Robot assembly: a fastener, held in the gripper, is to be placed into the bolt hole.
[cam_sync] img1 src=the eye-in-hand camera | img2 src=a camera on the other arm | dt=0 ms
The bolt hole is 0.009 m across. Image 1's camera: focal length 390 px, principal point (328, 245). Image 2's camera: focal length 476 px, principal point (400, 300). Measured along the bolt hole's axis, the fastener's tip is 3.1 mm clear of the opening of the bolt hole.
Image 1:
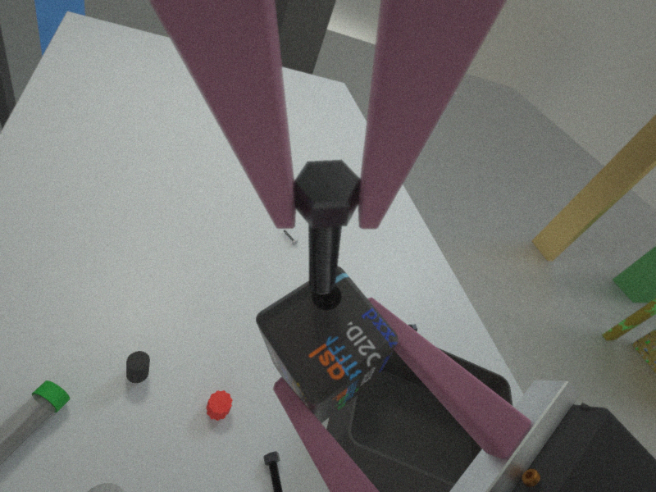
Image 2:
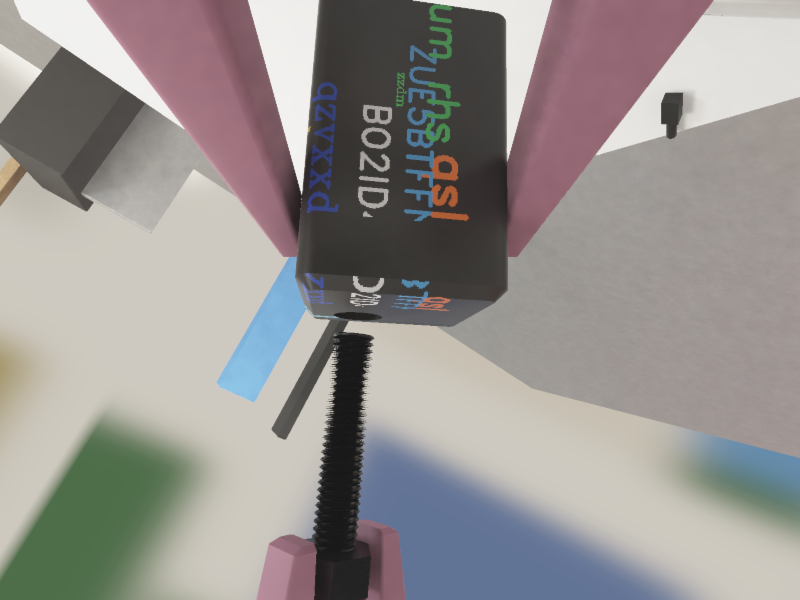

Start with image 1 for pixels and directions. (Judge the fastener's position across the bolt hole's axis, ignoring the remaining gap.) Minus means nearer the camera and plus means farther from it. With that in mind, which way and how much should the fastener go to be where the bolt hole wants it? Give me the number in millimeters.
-2.7 mm

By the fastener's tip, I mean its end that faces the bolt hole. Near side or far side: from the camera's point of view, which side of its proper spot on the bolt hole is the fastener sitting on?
Far side

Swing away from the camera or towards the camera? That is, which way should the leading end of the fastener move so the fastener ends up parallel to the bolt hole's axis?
Away

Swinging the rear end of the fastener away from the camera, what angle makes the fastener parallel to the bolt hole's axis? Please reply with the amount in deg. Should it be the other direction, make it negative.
-2

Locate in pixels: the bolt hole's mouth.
(326, 296)

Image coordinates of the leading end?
(322, 283)

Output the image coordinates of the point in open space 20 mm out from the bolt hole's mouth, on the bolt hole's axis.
(327, 264)

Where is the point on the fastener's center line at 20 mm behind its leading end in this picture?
(324, 246)

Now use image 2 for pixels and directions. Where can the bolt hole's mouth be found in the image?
(358, 316)

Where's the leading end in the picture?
(354, 334)

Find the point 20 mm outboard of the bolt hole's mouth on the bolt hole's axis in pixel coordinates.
(351, 428)

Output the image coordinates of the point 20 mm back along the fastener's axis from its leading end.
(343, 444)

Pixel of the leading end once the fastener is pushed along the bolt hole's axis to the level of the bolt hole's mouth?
(354, 318)

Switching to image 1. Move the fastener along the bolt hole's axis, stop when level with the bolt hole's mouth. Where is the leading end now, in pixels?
(322, 287)

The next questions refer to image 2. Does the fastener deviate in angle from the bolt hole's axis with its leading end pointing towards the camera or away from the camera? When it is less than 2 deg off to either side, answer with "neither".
neither

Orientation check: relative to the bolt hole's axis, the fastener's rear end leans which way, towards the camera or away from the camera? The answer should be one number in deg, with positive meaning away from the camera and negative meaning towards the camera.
0

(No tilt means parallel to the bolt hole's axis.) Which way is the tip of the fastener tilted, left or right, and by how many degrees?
Right, 2 degrees

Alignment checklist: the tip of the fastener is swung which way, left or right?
right
